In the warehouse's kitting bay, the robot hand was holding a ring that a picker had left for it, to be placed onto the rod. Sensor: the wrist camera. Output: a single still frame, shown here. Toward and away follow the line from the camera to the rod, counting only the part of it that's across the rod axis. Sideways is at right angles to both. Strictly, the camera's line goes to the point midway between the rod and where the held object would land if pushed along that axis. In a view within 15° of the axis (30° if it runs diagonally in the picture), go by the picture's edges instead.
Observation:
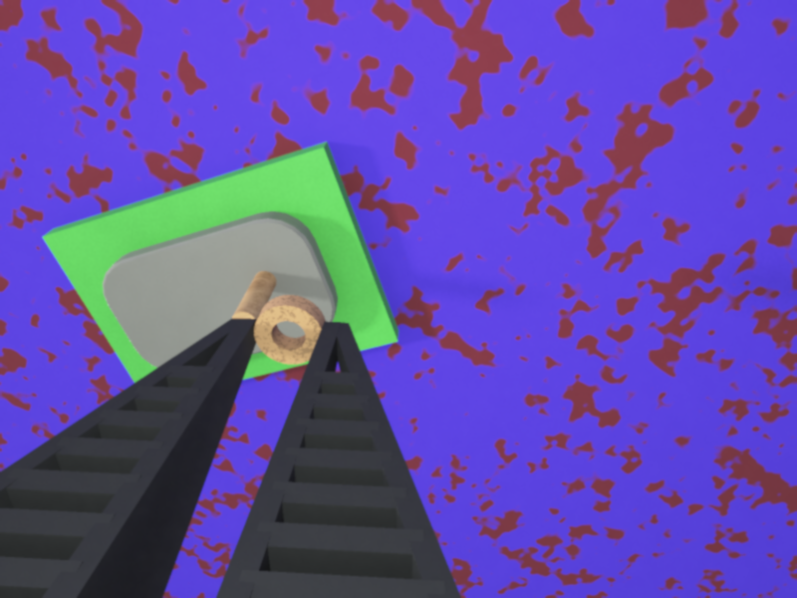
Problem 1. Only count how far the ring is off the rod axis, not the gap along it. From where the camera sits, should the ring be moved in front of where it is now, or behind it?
behind
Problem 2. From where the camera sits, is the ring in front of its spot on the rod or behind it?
in front
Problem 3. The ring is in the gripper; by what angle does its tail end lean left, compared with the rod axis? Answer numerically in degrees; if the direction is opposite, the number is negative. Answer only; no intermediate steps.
0
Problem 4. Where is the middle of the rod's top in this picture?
[243, 322]
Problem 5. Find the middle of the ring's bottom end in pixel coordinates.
[293, 323]
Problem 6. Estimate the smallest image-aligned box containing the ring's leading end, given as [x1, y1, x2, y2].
[259, 294, 326, 351]
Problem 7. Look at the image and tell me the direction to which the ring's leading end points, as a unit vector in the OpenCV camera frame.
[0.05, -0.48, 0.87]
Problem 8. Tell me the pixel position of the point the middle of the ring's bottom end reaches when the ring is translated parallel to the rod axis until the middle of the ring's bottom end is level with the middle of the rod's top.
[311, 274]
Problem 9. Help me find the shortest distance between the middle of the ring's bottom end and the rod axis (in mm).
23.0
